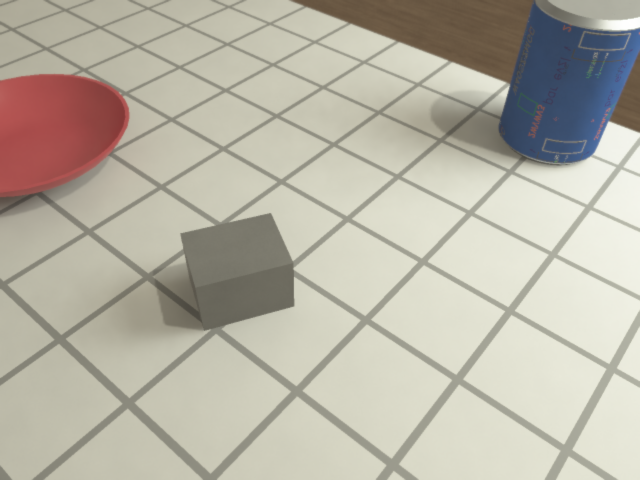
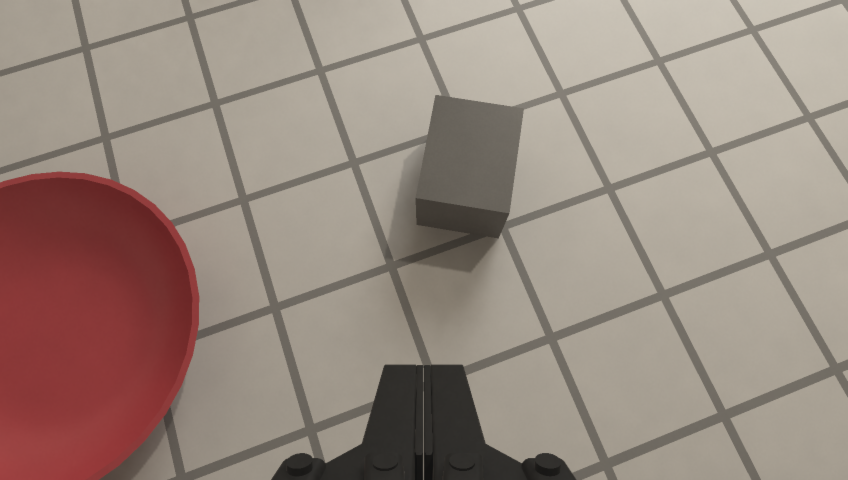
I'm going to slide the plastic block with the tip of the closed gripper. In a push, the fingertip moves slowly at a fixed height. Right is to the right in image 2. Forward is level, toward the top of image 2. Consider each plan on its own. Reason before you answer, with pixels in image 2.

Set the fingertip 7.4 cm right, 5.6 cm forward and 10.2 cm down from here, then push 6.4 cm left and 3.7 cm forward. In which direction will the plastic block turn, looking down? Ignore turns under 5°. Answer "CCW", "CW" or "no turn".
Center of mass: (468, 169)
Path: (581, 272) to (443, 197)
Looking along the push, its line passes 1.6 cm left of the center of mass.
Pushing on the left turns it clockwise.
Answer: CW

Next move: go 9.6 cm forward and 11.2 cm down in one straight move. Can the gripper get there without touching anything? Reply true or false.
Path of the gripper's tip: (423, 388) to (424, 200)
Height above the table: 11.3 cm to 0.1 cm
After 11.6 cm, a finger hits the plastic block at (446, 209).
Answer: false

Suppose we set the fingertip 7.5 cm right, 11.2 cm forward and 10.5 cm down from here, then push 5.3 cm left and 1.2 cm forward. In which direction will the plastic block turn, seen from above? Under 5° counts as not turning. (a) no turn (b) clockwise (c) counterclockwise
Center of mass: (468, 169)
Path: (574, 165) to (466, 143)
Looking along the push, its line passes 1.8 cm right of the center of mass.
Pushing on the right turns it counterclockwise.
Answer: c

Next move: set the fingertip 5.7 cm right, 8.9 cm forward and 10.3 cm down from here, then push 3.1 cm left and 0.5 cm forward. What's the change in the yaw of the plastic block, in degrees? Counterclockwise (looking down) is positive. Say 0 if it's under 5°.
Center of mass: (468, 169)
Path: (542, 205) to (478, 195)
Looking along the push, its line passes 0.9 cm left of the center of mass.
Pushing on the left turns it clockwise.
Answer: -27

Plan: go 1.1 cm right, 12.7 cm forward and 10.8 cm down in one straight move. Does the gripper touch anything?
Path of the gripper's tip: (423, 388) to (445, 140)
Height above the table: 11.3 cm to 0.5 cm
After 11.4 cm, a finger hits the plastic block at (463, 203).
Answer: Yes

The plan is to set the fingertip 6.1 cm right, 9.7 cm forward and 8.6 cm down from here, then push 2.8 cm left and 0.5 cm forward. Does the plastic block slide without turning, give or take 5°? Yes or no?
Center of mass: (468, 169)
Path: (555, 176) to (493, 166)
Looking along the push, its line passes 0.1 cm left of the center of mass.
That leaves almost no lever to turn it.
Answer: Yes
